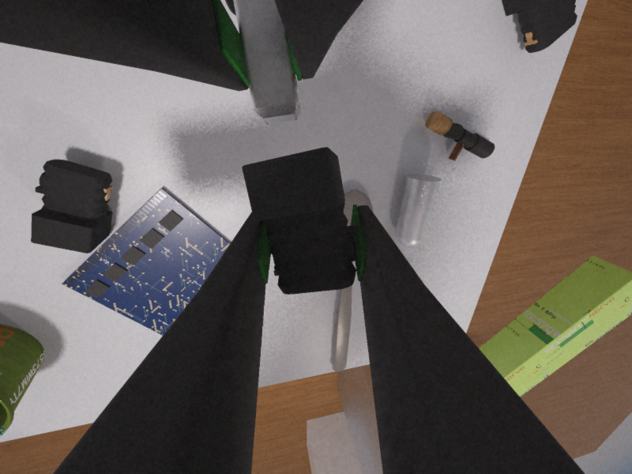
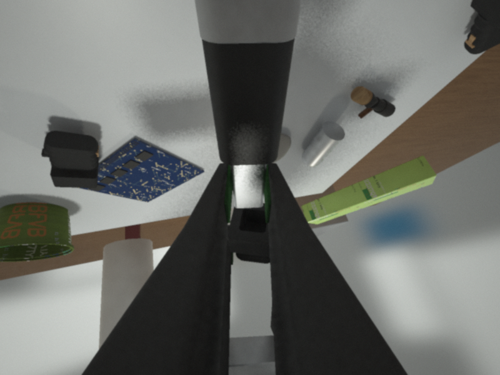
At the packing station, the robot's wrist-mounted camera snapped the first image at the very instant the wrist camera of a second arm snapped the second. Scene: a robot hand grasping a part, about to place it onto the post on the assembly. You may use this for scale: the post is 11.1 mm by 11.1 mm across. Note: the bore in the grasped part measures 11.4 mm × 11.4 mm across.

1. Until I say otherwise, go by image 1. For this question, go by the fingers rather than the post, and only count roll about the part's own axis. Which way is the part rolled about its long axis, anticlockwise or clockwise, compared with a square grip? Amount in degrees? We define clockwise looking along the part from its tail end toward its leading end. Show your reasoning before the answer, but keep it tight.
Across its leading end, its midline runs from [257, 168] to [334, 151]
Square in the fingers, that would run from [254, 167] to [334, 152]
So it's rolled about 12° anticlockwise
Answer: 12° anticlockwise
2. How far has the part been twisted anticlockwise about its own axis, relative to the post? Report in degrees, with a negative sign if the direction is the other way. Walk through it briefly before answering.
Across its leading end, its midline runs from [257, 168] to [334, 151]
Matched to the post, that would run from [254, 167] to [334, 152]
So it's rolled about 11° anticlockwise
Answer: 11
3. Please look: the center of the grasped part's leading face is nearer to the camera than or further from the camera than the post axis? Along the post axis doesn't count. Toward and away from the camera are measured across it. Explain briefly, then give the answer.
Image 1: leading end at [294, 160], post at [280, 119]
Image 2: leading end at [253, 220], post at [248, 199]
Let g be the gap along the axis, d the offset away from image 1's camera, and s the offset to the right in image 1
s ≈ 1.9 mm
In image 1 it looks 9.6 mm out along the axis: 0.98 g + 0.21 d = 9.6
In image 2 it looks 9.3 mm out along the axis: 0.59 g - 0.8 d - 0.09 s = 9.3
Solving: g = 10.6 mm, d = -4.0 mm
Answer: nearer
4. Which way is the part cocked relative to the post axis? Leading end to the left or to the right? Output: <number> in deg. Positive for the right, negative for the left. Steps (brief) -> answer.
Leading end at [294, 160]
30 mm back along its center line: [316, 273]
If it were straight, that would be at [311, 272]
The difference has a component of 4.0 px to the right
At about 3.66 px/mm, that's 4.0 / 3.66 = 1.1 mm
Its tail end leans asin(1.1 / 30) = 2° that way, so its leading end points to the left
Answer: -2
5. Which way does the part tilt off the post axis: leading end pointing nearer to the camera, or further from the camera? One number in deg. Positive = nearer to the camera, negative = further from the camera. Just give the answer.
-3
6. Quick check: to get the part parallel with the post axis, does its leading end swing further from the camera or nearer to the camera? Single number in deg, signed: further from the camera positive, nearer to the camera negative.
-3
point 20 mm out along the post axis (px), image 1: [292, 197]
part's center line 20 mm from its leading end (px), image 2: [254, 242]
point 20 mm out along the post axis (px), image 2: [248, 223]
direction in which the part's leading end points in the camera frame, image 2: [-0.04, -0.67, -0.74]
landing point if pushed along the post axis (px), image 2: [254, 206]
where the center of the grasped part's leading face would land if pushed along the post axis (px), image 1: [287, 114]
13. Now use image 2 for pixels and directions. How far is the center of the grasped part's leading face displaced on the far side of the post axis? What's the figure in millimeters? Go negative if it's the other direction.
-3.7
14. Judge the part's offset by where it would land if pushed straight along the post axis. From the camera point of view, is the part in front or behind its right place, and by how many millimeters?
In front, 3.7 mm
